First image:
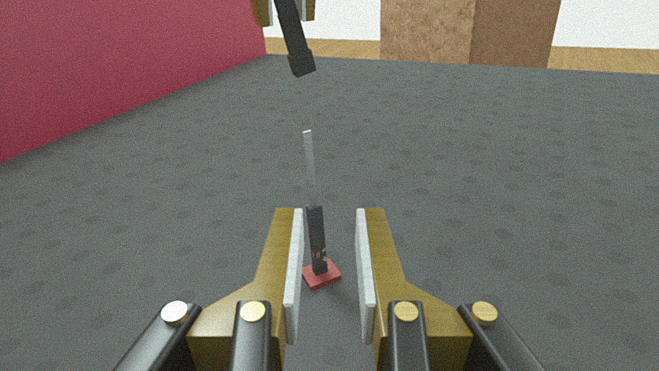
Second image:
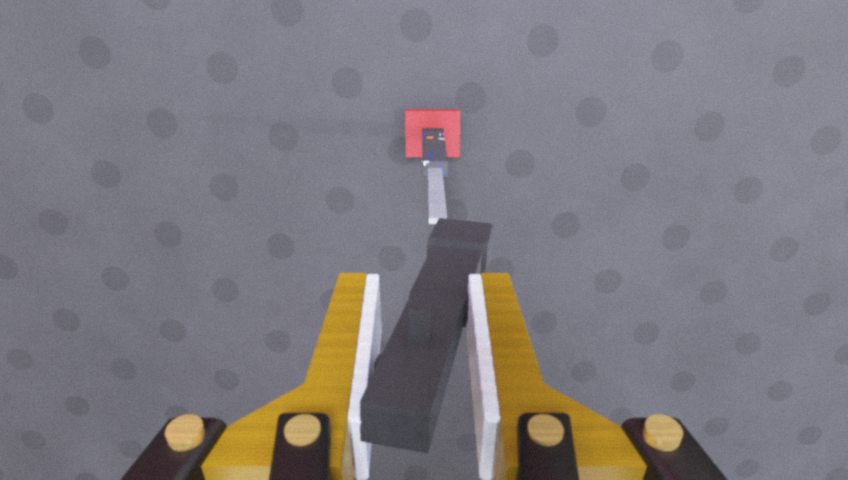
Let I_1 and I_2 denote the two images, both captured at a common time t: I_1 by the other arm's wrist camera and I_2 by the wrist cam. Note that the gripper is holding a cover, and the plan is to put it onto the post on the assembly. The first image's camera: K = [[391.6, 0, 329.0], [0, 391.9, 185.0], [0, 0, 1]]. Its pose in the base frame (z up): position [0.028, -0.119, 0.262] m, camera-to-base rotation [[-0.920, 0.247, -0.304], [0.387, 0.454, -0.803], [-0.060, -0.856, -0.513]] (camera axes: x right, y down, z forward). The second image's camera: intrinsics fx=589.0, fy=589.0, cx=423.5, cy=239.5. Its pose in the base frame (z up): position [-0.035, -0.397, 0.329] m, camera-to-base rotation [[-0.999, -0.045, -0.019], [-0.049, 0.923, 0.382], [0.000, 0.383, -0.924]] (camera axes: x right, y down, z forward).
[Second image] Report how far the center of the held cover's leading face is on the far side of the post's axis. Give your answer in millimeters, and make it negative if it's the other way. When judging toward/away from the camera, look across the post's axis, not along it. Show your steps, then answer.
The second image: leading end at (464, 238), post at (438, 220)
The first image: leading end at (304, 72), post at (306, 131)
Let g be the gap along the axis, d the offset away from the second image's camera, and s the offset to the right in the second image
s ≈ 6.3 mm
In the second image it looks 4.6 mm out along the axis: 0.35 g + 0.93 d - 0.05 s = 4.6
In the first image it looks 34.9 mm out along the axis: 0.92 g - 0.34 d + 0.18 s = 34.9
Solving: g = 33.9 mm, d = -7.5 mm
Answer: -7.5
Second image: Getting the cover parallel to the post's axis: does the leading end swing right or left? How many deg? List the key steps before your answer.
Leading end at (464, 238)
50 mm back along its center line: (420, 357)
If it were straight, that would be at (484, 358)
The difference has a component of 63.7 px left
At about 6.25 px/mm, that's 63.7 / 6.25 = 10.2 mm
Its tail end leans asin(10.2 / 50) = 12° that way, so its leading end points right
Answer: left, 12°
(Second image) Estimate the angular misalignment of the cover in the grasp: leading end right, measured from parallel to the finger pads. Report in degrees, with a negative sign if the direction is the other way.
12
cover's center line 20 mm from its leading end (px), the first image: (295, 39)
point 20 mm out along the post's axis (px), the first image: (303, 100)
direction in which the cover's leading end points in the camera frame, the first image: [0.24, 0.78, 0.58]
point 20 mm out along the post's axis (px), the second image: (439, 247)
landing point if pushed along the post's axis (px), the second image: (456, 194)
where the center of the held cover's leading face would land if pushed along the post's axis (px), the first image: (309, 125)
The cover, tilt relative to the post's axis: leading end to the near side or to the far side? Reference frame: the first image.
far side
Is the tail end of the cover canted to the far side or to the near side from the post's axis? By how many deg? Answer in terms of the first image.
near side, 5°
